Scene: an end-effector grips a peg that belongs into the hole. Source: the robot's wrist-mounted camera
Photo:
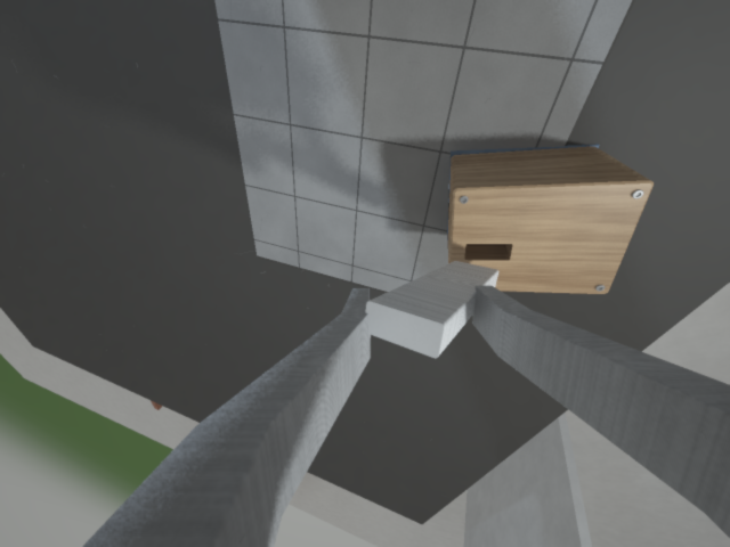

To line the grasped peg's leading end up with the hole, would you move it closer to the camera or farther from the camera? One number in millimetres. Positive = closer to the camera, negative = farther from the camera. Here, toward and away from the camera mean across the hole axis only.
3.6
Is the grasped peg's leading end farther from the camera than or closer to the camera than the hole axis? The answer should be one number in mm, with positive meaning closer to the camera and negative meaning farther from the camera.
-3.6
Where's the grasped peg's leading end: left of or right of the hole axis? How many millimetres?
Left, 8.9 mm
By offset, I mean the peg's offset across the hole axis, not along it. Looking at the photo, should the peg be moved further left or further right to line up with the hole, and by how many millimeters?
Further right, 8.9 mm
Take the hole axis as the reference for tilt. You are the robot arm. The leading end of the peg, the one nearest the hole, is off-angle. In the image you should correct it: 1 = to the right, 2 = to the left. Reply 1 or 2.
2
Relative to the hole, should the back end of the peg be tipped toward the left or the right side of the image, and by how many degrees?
Toward the right side, 12 degrees
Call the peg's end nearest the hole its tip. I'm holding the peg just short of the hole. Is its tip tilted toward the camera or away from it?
Away from the camera.
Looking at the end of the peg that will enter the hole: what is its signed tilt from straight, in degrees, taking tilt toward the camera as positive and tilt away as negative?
-27°
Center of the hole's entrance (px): [487, 252]
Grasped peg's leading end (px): [473, 274]
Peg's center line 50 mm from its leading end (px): [445, 295]
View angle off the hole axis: 31 degrees
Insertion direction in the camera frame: [0.20, -0.58, 0.79]
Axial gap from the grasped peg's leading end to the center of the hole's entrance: 13.7 mm
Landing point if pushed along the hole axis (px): [472, 260]
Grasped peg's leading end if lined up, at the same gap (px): [490, 265]
